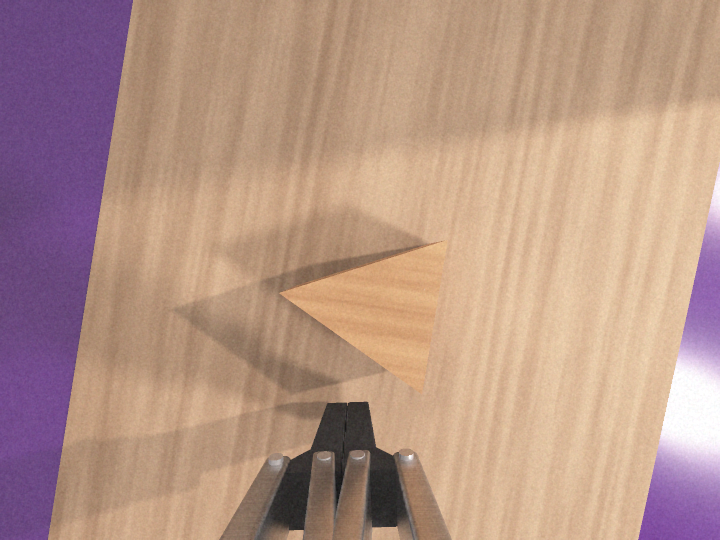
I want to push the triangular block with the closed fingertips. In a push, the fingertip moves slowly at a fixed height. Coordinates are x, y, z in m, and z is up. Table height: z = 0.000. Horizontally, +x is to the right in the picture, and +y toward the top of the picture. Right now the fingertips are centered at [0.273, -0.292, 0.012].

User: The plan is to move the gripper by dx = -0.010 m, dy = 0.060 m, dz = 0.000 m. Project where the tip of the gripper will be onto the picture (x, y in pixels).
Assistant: [325, 286]

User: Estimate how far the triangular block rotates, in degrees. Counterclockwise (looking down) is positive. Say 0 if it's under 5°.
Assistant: -31
